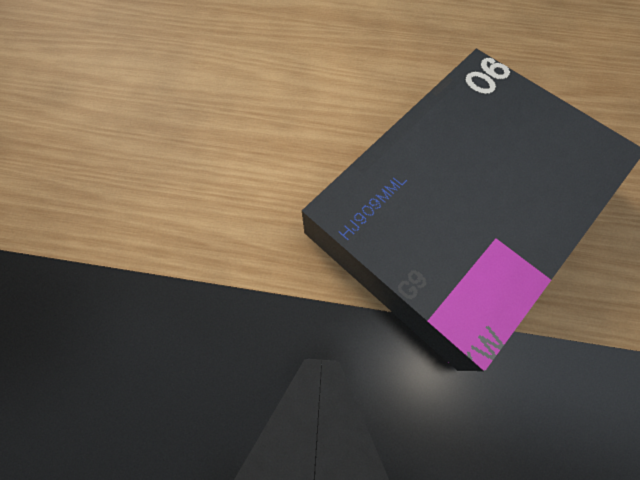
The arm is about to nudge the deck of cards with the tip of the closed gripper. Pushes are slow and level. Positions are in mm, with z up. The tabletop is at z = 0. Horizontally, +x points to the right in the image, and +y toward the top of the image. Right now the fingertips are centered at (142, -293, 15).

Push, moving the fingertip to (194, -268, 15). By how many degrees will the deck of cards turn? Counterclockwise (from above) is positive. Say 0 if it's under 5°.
19

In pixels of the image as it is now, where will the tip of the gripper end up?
(490, 279)

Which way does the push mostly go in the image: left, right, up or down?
right

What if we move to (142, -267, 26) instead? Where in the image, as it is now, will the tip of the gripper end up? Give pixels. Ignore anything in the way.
(321, 266)
